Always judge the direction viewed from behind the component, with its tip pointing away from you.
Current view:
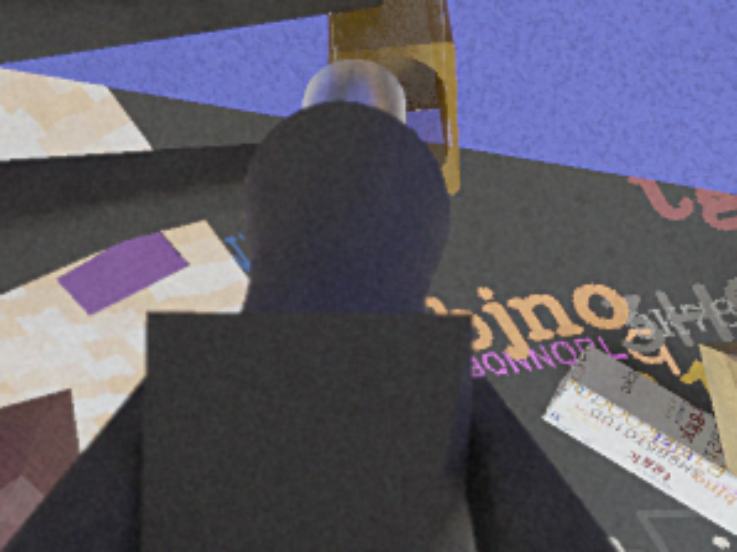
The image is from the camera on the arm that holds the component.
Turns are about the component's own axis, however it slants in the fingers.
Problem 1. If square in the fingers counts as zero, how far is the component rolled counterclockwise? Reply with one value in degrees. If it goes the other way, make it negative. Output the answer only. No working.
4.6

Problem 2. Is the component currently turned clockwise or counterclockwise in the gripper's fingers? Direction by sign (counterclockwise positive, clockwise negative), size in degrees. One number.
4.6
